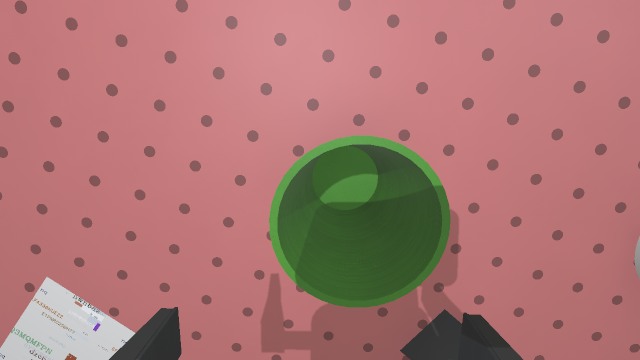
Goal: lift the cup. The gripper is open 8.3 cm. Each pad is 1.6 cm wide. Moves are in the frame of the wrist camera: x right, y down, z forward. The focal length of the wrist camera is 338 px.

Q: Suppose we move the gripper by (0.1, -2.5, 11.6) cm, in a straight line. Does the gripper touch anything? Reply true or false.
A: true

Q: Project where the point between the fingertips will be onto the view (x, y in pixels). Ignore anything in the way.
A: (321, 212)

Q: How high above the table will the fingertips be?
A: 3.3 cm

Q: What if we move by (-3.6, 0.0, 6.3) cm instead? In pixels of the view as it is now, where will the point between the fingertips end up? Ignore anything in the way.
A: (245, 273)

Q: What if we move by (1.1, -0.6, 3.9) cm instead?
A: (346, 276)
